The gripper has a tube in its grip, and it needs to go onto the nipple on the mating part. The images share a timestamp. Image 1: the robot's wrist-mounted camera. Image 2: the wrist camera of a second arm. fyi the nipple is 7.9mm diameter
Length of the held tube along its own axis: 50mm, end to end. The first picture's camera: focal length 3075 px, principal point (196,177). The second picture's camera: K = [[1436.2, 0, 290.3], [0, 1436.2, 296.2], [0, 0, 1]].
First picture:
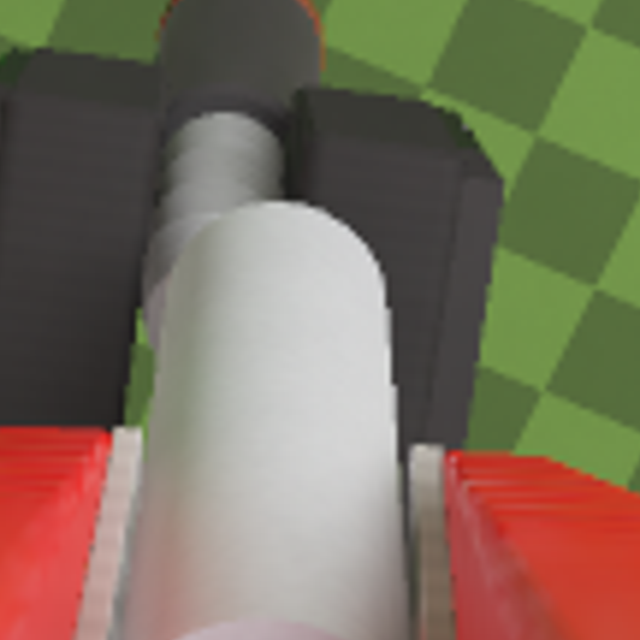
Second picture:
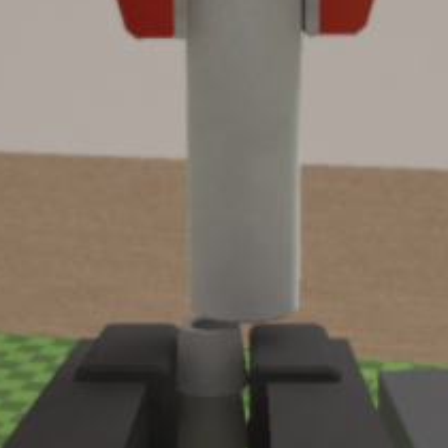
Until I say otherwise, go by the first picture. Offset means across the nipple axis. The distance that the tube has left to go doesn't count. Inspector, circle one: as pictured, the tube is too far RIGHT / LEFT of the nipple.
Right

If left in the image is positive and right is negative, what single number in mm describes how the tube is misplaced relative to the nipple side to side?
-3.6 mm

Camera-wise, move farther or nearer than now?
Farther
